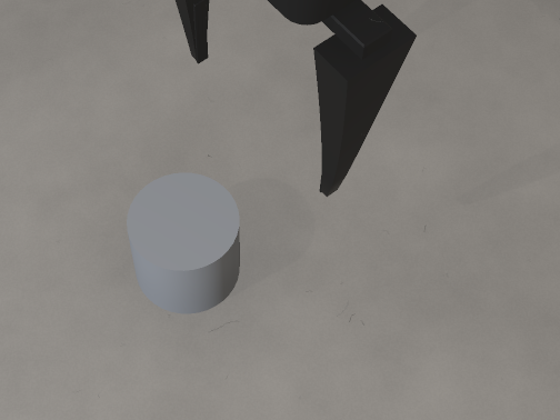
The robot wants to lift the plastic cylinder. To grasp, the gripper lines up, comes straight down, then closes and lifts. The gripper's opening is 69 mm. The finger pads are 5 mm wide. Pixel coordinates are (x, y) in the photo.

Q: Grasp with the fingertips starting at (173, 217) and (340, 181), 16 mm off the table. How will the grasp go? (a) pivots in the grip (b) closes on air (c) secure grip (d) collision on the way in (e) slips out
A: d
